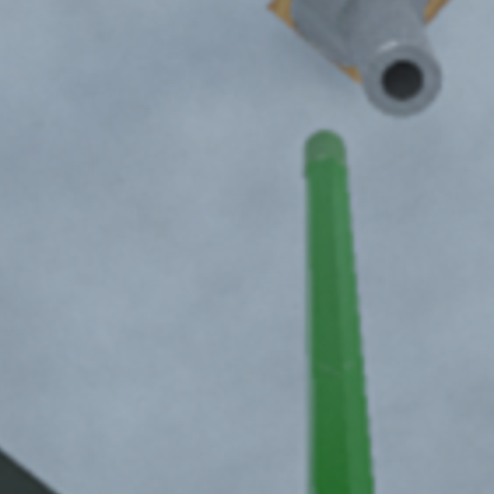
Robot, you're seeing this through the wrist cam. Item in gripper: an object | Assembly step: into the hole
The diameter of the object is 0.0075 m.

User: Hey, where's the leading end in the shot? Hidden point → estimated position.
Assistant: (324, 147)

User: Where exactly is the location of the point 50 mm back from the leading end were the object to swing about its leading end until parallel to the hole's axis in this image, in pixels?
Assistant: (345, 275)

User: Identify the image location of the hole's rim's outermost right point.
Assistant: (423, 74)

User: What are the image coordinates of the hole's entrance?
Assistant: (402, 80)

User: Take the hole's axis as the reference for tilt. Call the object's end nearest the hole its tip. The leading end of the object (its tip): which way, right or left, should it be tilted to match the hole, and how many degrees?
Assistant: Left, 3°

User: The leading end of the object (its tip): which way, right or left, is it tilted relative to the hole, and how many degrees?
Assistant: Right, 3°

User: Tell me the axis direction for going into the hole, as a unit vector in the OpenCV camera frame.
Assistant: [-0.01, -0.38, 0.92]

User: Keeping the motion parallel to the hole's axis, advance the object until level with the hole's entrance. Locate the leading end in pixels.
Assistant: (316, 96)

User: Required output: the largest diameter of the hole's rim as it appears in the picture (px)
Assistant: 44 px

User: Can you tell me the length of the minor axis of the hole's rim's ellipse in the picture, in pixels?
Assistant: 41 px

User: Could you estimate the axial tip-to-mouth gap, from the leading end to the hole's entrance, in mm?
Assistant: 28 mm

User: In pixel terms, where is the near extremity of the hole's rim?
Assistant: (397, 60)

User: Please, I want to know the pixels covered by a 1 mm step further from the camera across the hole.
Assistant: 4.8

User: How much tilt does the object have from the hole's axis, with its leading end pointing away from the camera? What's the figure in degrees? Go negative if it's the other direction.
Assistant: 0

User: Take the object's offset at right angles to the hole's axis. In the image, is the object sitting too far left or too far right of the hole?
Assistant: Left

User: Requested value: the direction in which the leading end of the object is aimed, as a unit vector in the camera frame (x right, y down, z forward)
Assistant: [0.03, -0.39, 0.92]

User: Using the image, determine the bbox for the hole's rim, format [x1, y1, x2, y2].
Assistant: [380, 59, 424, 101]
